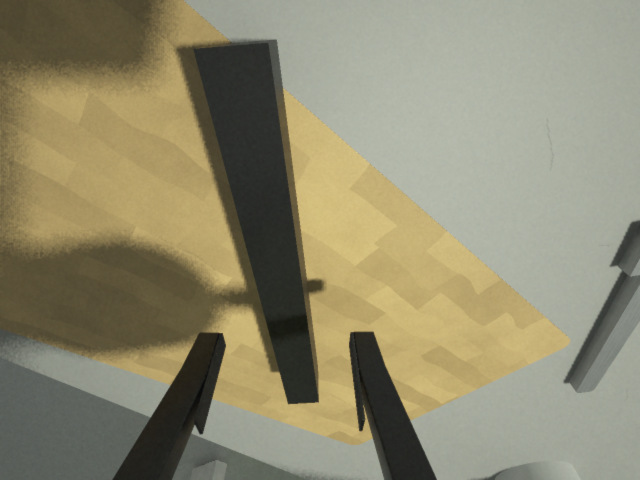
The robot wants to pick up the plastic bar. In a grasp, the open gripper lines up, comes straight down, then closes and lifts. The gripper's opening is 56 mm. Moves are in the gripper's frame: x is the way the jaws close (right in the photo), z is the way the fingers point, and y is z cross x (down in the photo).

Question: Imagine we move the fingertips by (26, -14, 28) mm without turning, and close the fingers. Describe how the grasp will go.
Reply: A finger hits the plastic bar on the way in.
